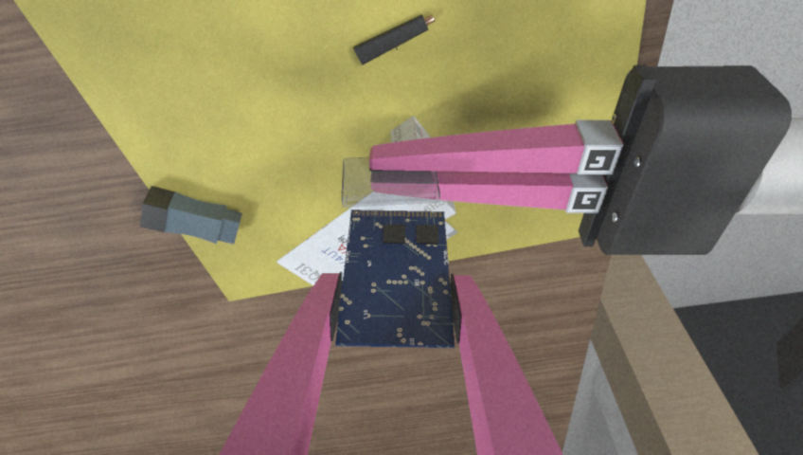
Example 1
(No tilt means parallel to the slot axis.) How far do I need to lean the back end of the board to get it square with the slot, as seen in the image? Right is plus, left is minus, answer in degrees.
4°
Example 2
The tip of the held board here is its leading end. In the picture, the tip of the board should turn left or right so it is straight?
left
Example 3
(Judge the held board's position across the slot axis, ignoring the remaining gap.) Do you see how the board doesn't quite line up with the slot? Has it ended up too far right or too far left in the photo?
It's ended up too far right.
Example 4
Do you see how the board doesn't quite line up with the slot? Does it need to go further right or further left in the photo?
It needs to go further left.
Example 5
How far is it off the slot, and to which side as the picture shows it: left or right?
2.7 mm to the right
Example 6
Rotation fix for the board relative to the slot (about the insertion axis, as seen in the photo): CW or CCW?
CCW
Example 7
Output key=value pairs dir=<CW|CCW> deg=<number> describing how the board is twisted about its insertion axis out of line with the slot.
dir=CW deg=2
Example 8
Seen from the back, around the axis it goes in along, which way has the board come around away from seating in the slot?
Clockwise
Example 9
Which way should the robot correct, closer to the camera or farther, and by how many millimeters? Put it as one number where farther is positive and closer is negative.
+4.2 mm
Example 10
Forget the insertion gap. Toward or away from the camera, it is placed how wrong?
Too much toward the camera
